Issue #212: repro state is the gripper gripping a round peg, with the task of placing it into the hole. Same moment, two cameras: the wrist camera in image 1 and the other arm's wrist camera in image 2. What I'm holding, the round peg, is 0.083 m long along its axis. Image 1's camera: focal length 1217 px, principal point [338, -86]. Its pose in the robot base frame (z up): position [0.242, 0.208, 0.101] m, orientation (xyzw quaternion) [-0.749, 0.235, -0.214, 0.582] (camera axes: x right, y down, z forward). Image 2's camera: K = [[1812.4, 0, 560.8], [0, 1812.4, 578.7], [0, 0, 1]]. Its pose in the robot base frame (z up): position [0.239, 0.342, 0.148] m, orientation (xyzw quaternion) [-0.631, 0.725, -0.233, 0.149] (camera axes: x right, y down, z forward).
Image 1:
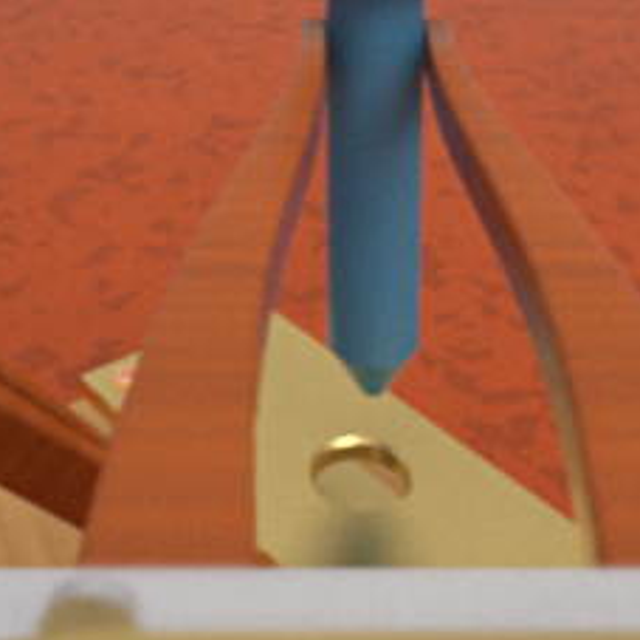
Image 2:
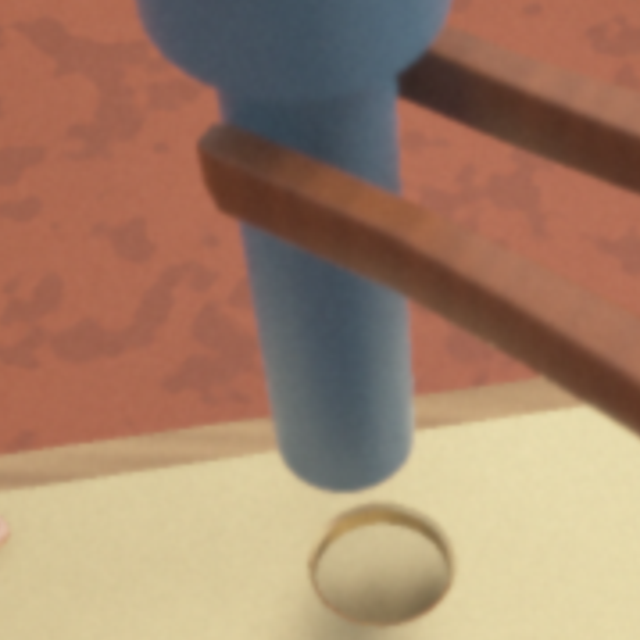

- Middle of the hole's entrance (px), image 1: [361, 472]
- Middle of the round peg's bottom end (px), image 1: [372, 390]
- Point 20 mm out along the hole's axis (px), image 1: [368, 356]
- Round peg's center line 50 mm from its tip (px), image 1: [375, 82]
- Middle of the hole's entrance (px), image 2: [382, 563]
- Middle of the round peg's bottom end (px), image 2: [351, 480]
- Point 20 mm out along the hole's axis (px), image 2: [381, 459]
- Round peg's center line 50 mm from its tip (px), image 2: [313, 153]
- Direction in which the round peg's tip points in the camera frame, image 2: [-0.04, 0.50, 0.87]
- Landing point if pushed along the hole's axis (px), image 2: [353, 536]
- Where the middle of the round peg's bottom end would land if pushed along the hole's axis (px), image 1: [369, 453]

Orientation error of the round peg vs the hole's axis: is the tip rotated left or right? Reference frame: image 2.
Right

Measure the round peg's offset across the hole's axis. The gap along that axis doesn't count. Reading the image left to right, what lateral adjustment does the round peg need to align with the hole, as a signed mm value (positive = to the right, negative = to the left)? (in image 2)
+3.2 mm

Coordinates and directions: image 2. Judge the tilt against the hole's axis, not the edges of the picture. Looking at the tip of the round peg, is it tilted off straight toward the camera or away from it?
Away

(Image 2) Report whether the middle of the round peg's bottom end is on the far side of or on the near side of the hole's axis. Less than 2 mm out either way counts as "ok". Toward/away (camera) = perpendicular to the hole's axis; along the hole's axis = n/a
Far side

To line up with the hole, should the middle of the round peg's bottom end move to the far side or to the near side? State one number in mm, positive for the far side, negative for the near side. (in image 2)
-3.6

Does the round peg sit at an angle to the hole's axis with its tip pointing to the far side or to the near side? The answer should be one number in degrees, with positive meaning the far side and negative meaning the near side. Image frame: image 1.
-1

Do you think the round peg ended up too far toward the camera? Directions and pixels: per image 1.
No

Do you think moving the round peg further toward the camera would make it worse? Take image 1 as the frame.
No
